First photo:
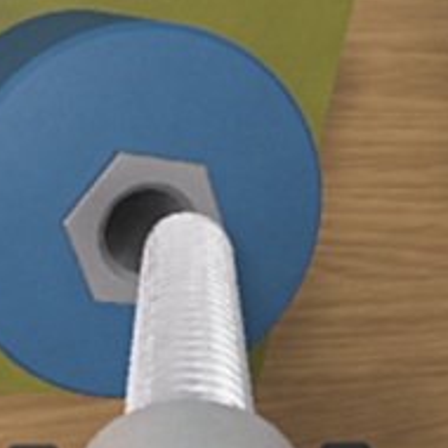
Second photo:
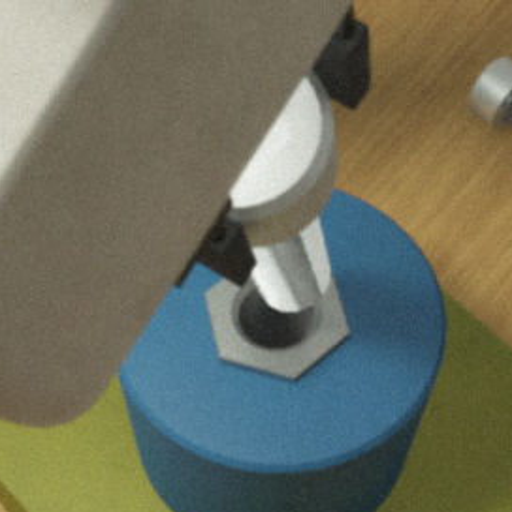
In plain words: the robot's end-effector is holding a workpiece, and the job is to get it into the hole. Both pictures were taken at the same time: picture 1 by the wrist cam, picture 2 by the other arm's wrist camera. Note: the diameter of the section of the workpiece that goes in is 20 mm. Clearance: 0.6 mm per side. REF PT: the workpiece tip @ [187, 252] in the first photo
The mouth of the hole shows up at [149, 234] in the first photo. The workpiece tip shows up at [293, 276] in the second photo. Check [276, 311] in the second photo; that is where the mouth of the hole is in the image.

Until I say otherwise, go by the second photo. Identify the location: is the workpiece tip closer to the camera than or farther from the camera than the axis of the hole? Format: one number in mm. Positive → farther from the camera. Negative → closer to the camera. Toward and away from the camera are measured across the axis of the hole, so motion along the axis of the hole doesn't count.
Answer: 3.8
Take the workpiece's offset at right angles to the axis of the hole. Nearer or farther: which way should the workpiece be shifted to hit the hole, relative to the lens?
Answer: Nearer
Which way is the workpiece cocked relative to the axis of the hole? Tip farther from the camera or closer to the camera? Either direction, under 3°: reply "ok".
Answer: Farther
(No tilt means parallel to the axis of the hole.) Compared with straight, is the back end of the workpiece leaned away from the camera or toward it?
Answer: Toward the camera
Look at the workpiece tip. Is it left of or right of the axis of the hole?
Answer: Right
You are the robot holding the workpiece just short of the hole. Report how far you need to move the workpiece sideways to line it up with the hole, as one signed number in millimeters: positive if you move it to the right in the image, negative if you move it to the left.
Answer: -3.8 mm
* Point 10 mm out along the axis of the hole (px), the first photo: [162, 247]
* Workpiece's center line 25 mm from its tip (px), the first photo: [188, 302]
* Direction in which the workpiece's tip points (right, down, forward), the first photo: [0.00, -0.43, 0.90]
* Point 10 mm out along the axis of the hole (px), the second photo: [277, 292]
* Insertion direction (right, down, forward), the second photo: [0.00, 0.39, 0.92]
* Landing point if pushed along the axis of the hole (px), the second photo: [291, 300]
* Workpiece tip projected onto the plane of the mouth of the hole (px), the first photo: [170, 237]
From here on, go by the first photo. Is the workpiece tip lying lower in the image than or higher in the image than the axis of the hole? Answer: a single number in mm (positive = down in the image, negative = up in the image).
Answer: 1.3
